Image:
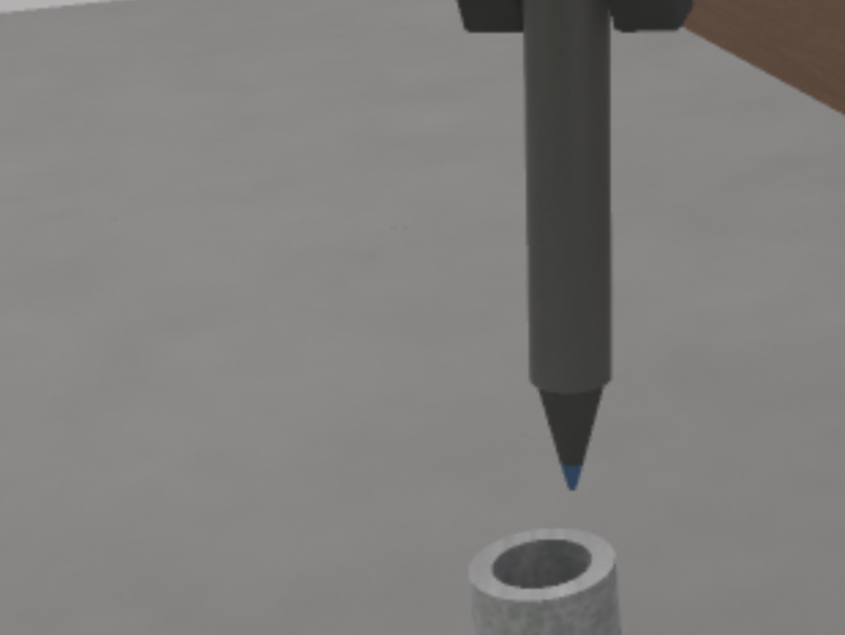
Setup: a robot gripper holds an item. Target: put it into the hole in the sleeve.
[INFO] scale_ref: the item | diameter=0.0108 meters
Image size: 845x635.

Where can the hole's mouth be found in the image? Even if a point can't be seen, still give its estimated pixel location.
(542, 563)
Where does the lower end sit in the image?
(572, 488)
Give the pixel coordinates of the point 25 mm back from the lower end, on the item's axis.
(570, 310)
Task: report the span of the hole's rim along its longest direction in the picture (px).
101 px
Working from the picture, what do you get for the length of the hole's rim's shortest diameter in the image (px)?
48 px
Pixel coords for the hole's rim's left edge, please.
(491, 569)
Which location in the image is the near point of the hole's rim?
(543, 587)
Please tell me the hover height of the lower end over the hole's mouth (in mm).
11 mm
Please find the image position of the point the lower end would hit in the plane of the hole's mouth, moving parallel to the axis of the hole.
(578, 562)
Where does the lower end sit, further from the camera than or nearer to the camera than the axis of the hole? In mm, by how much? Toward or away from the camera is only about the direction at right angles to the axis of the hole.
nearer, 1 mm
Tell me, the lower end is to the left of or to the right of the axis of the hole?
right
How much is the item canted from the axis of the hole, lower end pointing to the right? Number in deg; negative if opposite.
-3
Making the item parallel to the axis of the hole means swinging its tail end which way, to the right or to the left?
left
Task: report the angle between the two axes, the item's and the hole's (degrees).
4 degrees
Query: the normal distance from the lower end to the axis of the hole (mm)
5 mm
